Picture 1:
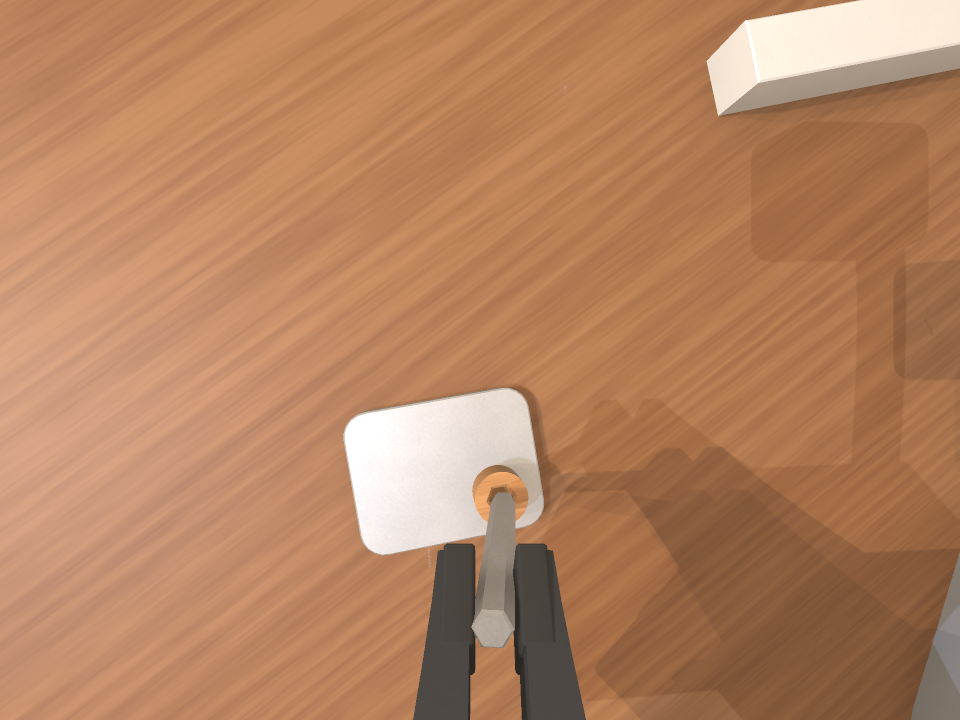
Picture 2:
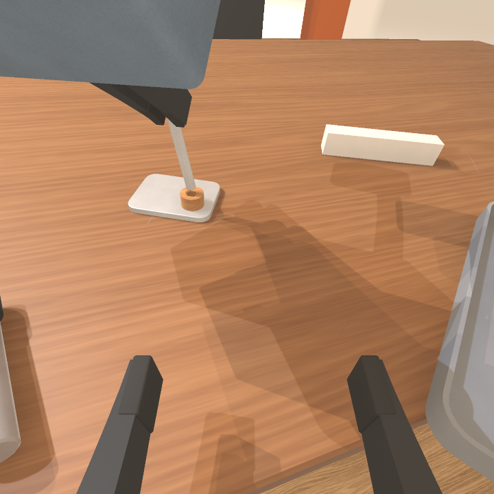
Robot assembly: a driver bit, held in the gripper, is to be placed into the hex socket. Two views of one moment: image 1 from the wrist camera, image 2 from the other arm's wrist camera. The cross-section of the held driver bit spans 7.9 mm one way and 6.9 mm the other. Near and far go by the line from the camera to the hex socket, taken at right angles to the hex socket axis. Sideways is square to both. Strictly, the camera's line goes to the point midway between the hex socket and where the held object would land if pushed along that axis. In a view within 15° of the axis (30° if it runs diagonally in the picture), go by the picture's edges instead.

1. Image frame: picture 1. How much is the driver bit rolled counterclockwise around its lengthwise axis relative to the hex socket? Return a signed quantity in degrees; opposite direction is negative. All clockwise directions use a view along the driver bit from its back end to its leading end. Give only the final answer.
-10

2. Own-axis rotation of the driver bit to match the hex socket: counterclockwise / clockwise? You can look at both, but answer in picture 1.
counterclockwise

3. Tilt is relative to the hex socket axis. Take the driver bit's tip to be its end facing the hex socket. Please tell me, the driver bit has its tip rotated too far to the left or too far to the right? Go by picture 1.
Too far to the right.

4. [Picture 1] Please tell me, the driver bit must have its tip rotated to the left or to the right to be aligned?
To the left.

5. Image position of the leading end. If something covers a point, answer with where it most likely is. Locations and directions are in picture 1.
(503, 502)

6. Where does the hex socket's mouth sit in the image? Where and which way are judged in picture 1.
(501, 498)

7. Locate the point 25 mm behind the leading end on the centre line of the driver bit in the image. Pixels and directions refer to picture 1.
(500, 530)

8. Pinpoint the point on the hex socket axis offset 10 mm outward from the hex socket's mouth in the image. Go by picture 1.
(506, 507)

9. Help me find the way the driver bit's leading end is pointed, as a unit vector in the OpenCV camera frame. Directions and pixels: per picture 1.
[0.07, -0.03, 1.00]

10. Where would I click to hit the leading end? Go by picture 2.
(191, 188)

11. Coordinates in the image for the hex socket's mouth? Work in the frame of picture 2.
(191, 192)

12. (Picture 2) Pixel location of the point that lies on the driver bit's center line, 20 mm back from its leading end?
(184, 163)

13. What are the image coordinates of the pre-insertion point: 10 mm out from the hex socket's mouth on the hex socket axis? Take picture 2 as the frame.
(191, 181)

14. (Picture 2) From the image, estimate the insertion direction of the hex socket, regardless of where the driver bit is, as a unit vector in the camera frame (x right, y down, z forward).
[-0.06, 0.71, 0.70]

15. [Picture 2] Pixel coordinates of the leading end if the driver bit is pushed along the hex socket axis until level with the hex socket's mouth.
(191, 192)

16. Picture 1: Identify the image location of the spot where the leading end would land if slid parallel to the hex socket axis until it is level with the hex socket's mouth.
(501, 498)

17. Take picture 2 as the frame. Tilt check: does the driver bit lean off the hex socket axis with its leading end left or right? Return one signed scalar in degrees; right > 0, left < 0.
9

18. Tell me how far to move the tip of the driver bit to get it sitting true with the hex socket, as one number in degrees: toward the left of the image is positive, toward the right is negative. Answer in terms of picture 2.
9°
